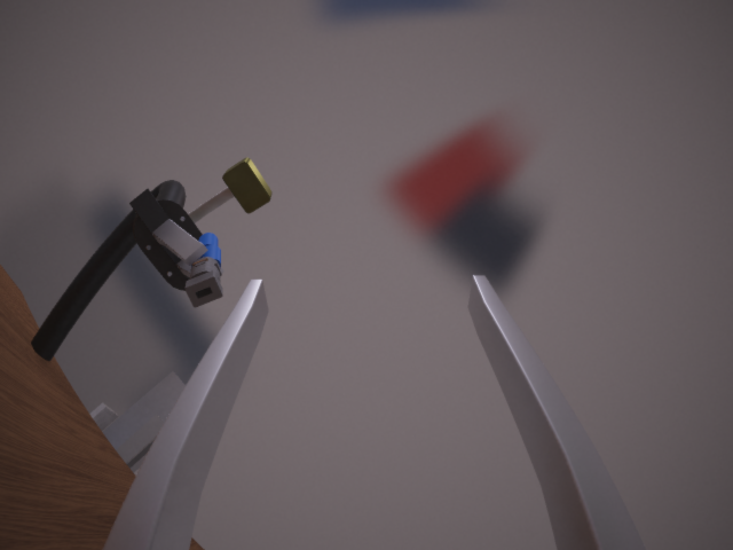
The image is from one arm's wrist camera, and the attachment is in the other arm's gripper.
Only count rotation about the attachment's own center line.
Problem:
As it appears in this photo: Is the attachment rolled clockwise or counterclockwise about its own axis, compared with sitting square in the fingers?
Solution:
Clockwise

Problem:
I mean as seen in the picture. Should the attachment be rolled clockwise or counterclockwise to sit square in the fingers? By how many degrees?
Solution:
14° counterclockwise

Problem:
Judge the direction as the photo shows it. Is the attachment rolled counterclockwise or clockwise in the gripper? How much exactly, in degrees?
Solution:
14° clockwise

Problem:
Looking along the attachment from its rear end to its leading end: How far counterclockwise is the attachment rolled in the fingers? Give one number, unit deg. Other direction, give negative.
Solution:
14
